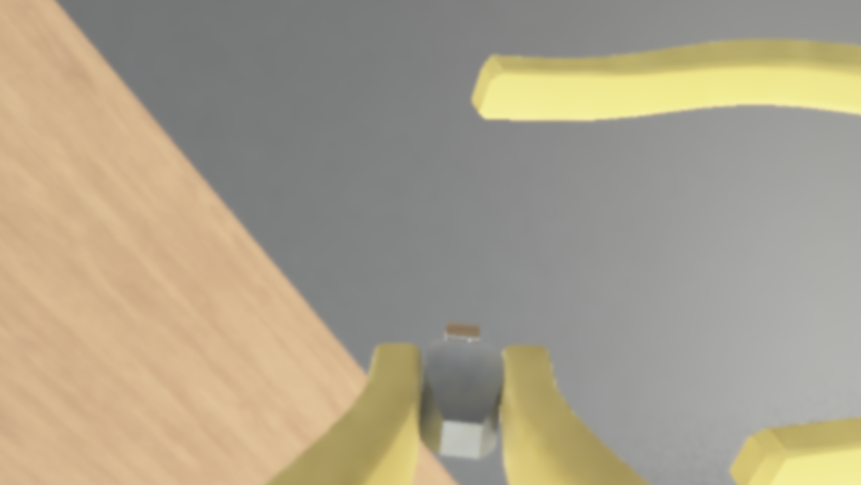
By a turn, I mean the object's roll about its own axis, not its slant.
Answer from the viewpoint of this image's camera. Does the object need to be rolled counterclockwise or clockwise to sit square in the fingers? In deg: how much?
5 degrees counterclockwise
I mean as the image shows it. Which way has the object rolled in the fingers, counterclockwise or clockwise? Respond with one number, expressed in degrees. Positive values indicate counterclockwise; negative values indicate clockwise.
-5
